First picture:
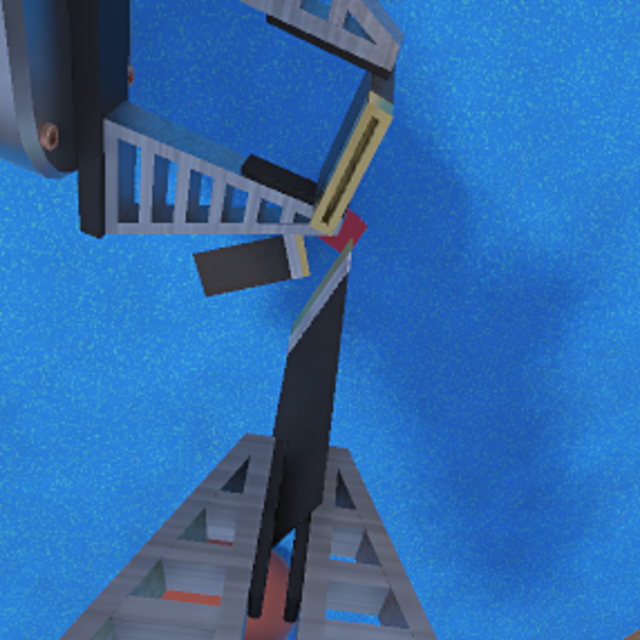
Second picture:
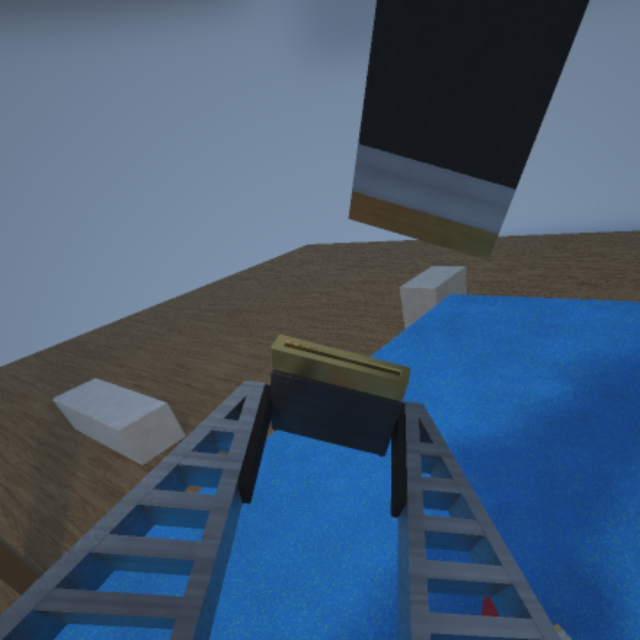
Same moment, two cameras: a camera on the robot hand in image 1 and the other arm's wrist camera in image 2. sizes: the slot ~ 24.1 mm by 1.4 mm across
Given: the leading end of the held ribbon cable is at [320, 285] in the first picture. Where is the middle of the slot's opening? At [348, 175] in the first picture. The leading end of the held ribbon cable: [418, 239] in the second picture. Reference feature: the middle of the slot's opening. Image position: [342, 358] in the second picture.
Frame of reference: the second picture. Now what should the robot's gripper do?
Turn the held ribbon cable 5° counterclockwise, as seen from its tail end. Shift the held ribbon cable 8.9 mm left. Then push it straight in.
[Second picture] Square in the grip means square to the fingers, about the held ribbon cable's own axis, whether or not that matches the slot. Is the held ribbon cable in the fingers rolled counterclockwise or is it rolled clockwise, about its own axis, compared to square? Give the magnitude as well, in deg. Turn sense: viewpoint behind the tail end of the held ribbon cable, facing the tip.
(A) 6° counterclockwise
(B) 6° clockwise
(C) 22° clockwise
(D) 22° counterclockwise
C
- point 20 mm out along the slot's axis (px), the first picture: [340, 230]
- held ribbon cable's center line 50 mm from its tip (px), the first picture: [288, 493]
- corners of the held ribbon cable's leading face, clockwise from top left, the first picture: [349, 240], [351, 241], [295, 323], [293, 322]
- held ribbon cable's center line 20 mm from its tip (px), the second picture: [460, 72]
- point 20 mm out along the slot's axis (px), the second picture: [357, 260]
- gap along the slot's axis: 25.6 mm
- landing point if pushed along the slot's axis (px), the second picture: [385, 367]
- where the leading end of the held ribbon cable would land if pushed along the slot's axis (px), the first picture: [331, 212]
